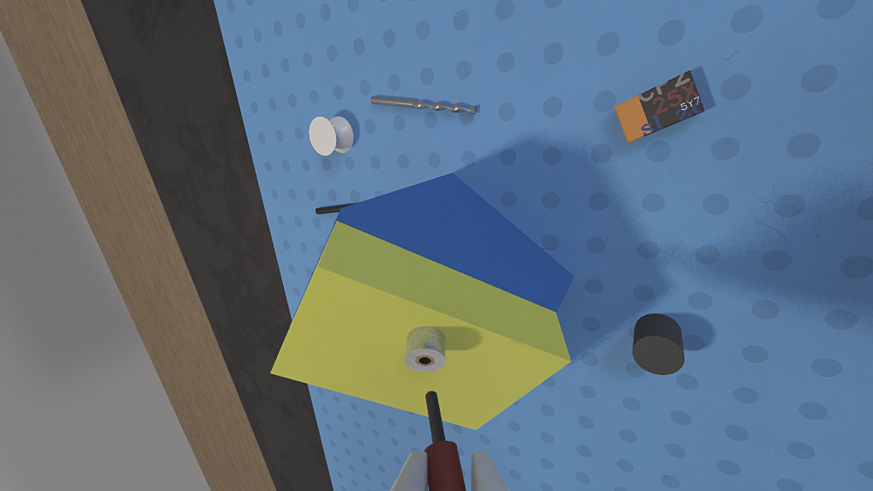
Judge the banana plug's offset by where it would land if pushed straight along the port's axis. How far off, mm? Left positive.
-3 mm

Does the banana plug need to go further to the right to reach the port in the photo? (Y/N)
N

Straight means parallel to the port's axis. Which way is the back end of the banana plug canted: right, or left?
It's canted right.

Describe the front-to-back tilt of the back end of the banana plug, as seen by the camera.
Leaning toward the camera

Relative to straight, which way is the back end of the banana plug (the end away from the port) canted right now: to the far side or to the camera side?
Camera side

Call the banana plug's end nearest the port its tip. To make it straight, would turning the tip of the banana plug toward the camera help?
Yes
